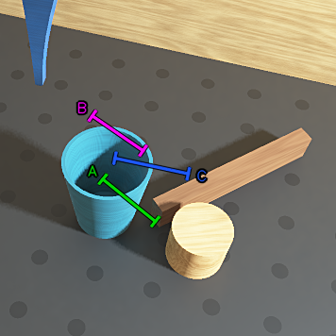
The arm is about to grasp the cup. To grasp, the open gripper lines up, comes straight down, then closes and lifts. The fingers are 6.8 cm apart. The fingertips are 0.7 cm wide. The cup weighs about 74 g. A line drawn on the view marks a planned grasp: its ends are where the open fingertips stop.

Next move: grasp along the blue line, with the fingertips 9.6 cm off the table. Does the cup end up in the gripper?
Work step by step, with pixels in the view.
Open fingertips: (114, 158) and (188, 173)
Way in: clear.
Between the pads: nothing. They close 0.3 cm short of it.
Answer: No.
